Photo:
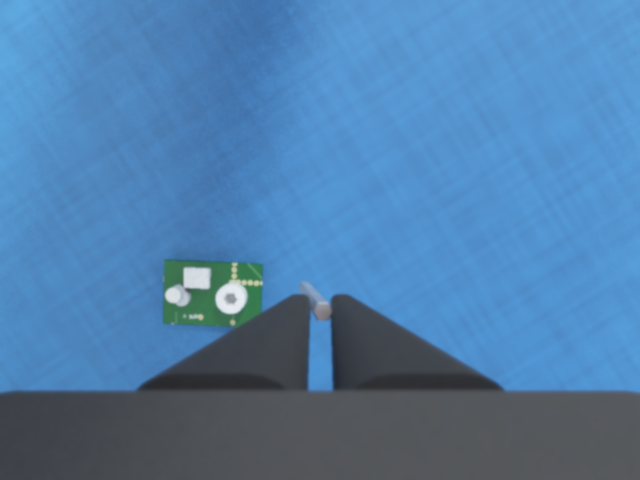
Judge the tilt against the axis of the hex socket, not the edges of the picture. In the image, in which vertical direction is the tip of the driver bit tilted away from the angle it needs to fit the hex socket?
Down
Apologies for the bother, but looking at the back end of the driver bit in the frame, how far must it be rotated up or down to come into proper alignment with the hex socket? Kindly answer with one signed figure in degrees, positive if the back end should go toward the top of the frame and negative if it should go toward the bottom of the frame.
-4.9°
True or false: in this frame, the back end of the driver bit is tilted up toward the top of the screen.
True
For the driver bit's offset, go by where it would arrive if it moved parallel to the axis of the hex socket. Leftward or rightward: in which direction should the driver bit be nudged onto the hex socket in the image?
Leftward
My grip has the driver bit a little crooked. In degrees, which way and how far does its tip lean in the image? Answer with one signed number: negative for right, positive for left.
6.2°
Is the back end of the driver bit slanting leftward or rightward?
It slants rightward.
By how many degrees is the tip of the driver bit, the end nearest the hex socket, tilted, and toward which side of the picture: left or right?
6.2° to the left
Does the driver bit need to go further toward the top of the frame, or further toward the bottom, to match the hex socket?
Further toward the bottom
